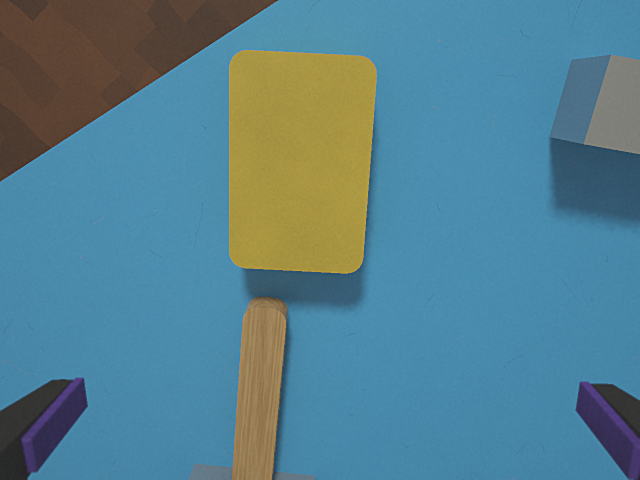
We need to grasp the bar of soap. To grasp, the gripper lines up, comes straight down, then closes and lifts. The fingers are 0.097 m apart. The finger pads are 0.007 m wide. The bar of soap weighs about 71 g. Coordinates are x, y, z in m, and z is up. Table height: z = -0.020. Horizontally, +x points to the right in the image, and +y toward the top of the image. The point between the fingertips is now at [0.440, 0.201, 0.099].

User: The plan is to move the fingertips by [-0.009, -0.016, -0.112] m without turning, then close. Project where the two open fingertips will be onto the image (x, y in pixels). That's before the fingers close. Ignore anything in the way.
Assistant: [190, 276] and [426, 276]

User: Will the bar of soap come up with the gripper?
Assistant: No.
